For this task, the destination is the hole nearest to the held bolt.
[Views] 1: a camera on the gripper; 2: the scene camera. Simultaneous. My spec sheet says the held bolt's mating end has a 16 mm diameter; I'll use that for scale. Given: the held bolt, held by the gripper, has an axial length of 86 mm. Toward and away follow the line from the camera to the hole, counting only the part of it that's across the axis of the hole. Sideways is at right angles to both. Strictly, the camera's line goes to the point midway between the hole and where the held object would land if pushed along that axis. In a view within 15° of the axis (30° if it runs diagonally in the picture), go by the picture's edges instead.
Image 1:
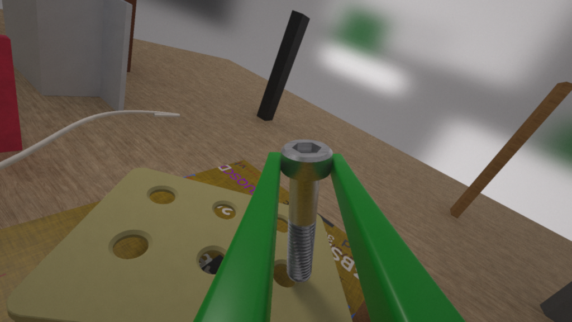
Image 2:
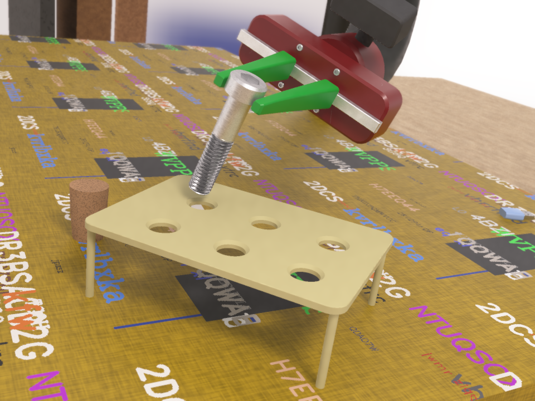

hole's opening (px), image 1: [285, 273]
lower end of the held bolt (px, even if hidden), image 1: [298, 272]
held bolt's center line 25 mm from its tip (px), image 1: [300, 242]
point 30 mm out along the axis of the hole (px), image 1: [303, 241]
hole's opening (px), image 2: [202, 203]
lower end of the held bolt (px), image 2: [199, 188]
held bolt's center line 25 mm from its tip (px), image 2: [212, 159]
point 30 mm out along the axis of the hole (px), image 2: [206, 161]
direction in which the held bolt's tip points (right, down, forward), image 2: [-0.41, 0.77, 0.49]
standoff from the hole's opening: 8 mm
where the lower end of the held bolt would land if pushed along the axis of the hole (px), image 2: [197, 199]
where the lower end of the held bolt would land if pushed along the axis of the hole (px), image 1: [294, 280]

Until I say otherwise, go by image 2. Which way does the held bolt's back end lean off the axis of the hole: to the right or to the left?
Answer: right

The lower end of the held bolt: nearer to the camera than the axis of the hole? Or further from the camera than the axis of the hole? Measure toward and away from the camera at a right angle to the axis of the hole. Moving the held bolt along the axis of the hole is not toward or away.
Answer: further

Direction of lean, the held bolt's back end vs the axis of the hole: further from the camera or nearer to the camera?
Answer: nearer

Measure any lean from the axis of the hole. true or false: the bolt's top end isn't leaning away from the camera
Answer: true
